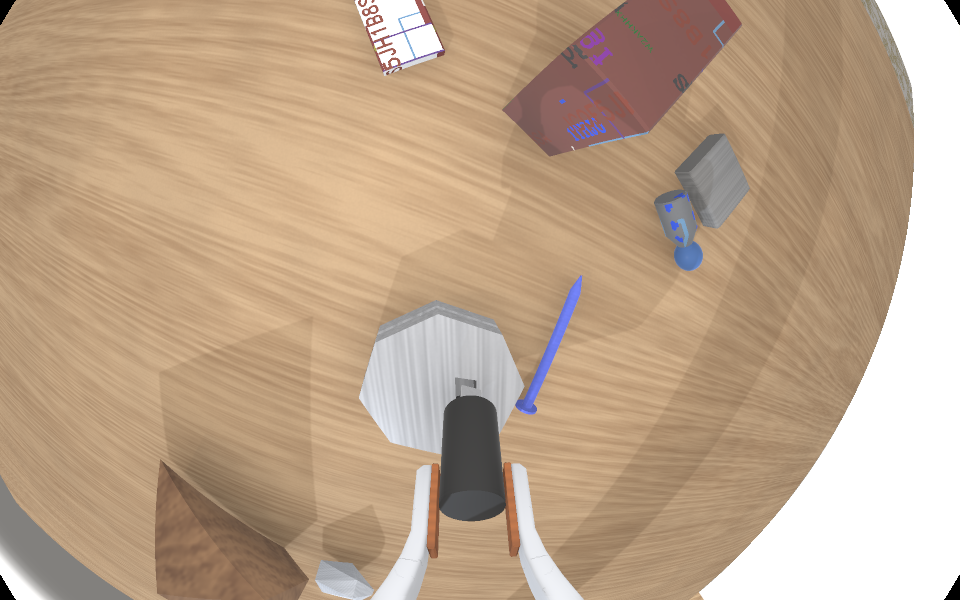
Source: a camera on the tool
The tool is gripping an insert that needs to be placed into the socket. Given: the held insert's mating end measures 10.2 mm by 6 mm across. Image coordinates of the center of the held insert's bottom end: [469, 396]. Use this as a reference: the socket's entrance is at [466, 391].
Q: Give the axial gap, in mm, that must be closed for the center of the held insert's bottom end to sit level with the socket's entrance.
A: 1.6 mm
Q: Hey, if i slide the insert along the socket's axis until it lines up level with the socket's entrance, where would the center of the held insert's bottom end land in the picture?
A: [469, 394]
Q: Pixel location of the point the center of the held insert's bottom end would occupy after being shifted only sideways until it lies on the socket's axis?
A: [466, 394]
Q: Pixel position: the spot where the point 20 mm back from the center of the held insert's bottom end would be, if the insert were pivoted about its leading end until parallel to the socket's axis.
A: [480, 438]
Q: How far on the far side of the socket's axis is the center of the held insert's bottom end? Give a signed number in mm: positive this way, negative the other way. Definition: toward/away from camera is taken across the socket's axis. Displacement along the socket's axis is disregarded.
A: 1.3
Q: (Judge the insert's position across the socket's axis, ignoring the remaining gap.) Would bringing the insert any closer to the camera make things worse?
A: No
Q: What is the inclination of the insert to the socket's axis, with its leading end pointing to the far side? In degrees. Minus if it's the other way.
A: -10
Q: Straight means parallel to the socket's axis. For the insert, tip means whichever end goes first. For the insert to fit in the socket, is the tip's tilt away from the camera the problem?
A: No
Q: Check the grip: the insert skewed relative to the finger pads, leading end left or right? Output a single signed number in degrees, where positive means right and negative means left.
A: 0
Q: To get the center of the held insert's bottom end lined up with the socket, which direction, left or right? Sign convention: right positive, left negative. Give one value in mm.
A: -0.8
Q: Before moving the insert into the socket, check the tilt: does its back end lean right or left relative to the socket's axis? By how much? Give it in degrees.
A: 9 degrees left
